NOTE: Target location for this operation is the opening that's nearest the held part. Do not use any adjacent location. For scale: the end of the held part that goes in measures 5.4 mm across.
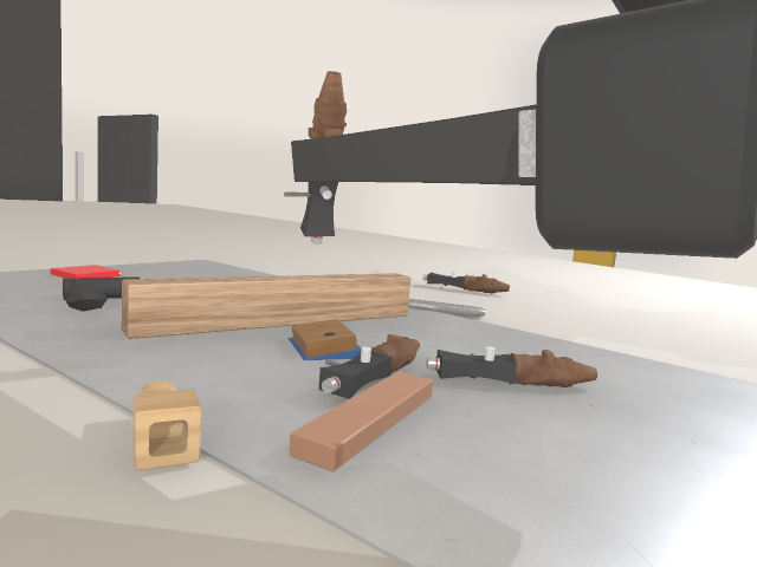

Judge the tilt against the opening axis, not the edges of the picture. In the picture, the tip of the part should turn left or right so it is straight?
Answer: right

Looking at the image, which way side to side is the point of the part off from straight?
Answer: Left

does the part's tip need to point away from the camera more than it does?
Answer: no

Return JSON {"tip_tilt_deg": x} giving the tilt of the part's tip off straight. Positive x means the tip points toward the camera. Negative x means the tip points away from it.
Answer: {"tip_tilt_deg": -19}

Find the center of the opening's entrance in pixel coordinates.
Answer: (329, 334)

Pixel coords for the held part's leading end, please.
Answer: (316, 242)

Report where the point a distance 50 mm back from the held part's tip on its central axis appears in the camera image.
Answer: (327, 139)

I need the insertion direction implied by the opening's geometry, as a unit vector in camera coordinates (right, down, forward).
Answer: [0.05, 0.98, 0.21]

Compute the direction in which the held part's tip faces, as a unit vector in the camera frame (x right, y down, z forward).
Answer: [-0.15, 0.86, 0.49]

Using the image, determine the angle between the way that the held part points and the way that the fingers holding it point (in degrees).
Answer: 70°

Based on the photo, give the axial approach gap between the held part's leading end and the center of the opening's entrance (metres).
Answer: 0.047 m

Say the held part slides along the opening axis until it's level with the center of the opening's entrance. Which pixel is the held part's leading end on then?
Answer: (323, 334)

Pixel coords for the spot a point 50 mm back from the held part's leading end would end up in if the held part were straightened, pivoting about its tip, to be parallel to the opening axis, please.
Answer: (308, 134)

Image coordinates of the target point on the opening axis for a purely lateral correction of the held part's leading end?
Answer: (322, 241)
